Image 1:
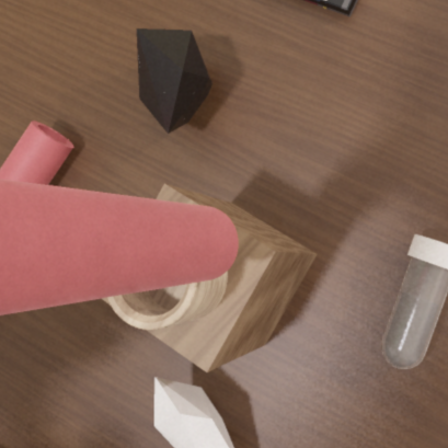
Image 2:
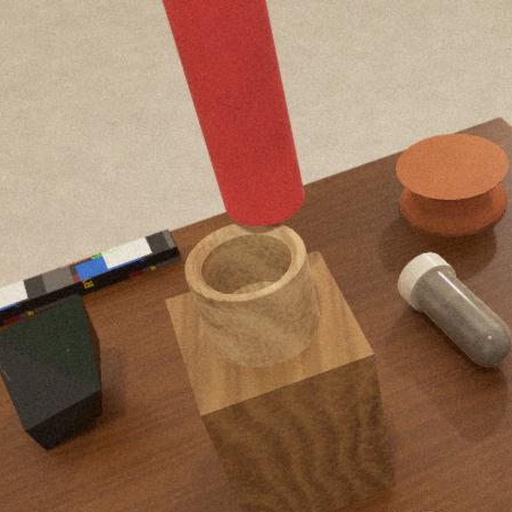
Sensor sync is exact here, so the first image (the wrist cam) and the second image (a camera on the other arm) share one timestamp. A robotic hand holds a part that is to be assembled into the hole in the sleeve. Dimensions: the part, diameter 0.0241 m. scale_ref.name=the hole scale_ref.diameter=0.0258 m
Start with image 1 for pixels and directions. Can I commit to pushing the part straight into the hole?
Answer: No. Swing the part's rear end 2° toward the top of the picture, pivoting on its tip. Move the part 11.5 mm toward the bottom of the picture and 20.7 mm to the far side. Then guide it straight in.
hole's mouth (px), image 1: [148, 278]
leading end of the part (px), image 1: [203, 243]
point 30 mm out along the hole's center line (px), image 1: [95, 280]
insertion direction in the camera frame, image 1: [0.25, 0.05, 0.97]
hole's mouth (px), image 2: [245, 258]
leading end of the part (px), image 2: [264, 199]
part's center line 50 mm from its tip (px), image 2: [226, 46]
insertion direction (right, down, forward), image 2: [0.06, 0.68, 0.73]
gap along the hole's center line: 2.7 mm
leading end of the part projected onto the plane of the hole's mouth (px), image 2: [266, 206]
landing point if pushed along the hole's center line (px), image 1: [206, 243]
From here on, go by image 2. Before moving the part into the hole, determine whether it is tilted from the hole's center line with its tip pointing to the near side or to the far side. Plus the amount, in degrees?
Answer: far side, 3°
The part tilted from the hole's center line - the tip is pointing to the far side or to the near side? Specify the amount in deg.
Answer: far side, 3°
